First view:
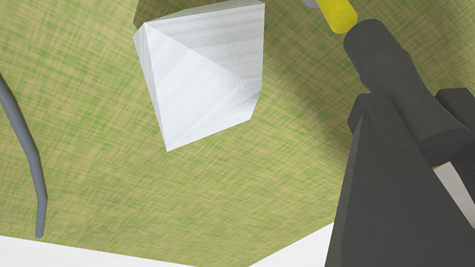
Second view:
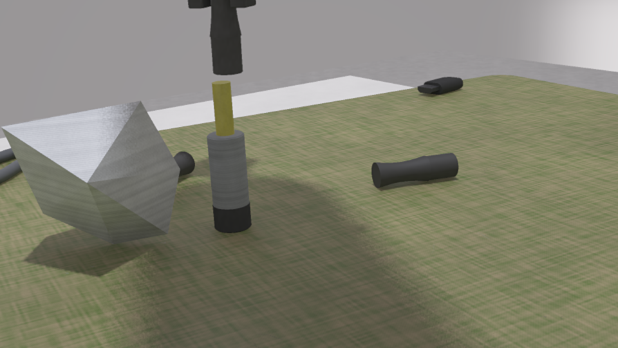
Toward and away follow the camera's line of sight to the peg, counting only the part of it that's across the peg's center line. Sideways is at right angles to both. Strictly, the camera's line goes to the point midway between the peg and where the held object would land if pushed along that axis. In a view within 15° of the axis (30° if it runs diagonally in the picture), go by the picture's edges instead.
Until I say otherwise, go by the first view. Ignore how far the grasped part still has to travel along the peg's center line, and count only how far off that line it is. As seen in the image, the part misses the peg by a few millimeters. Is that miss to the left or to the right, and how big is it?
To the right, 2.2 mm

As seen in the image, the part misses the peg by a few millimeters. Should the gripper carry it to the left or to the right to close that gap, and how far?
To the left, 2.2 mm

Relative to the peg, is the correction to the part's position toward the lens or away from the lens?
Toward the lens

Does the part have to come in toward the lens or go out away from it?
in

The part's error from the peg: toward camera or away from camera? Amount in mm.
Away from camera, 5.4 mm.
